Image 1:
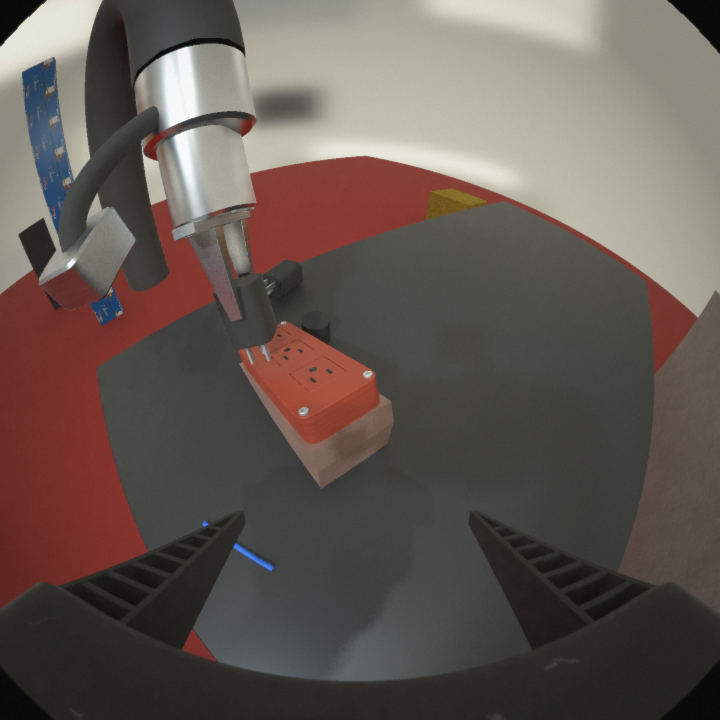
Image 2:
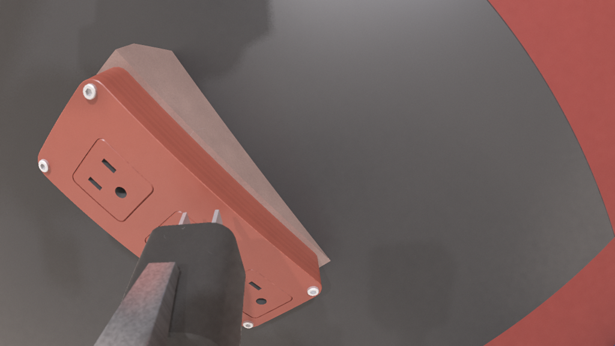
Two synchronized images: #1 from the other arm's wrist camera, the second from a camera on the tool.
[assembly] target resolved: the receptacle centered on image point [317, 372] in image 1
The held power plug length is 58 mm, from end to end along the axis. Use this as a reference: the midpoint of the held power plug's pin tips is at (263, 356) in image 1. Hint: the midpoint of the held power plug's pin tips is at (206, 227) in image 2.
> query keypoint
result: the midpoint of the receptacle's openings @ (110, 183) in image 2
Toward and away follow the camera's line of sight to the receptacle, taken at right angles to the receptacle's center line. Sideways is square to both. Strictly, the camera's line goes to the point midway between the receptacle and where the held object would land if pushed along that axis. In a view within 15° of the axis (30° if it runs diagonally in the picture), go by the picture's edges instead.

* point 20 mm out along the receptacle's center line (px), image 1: (309, 346)
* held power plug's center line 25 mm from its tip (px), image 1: (252, 326)
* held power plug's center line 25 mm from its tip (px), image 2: (193, 275)
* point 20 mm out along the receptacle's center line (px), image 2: (88, 211)
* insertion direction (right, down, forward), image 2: [-0.08, -0.52, 0.85]
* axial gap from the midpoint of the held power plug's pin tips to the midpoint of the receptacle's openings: 8.9 mm
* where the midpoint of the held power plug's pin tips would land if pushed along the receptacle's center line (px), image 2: (210, 214)
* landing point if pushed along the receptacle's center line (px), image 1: (267, 367)
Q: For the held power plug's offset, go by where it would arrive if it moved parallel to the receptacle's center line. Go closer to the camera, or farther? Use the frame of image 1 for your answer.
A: Closer.
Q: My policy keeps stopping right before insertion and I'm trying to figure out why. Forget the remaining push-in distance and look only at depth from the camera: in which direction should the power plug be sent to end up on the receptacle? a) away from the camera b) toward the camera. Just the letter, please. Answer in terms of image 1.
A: b
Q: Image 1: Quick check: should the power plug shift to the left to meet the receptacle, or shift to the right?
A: It should shift to the right.
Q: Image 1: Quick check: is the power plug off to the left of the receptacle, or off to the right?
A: It's off to the left.
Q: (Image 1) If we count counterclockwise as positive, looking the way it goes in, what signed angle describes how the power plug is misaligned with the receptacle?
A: -34°
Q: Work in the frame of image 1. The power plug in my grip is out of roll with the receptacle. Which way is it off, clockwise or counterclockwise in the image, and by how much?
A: Clockwise, by 34°.
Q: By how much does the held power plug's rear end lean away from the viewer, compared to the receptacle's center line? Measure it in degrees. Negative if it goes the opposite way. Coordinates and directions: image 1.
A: 0
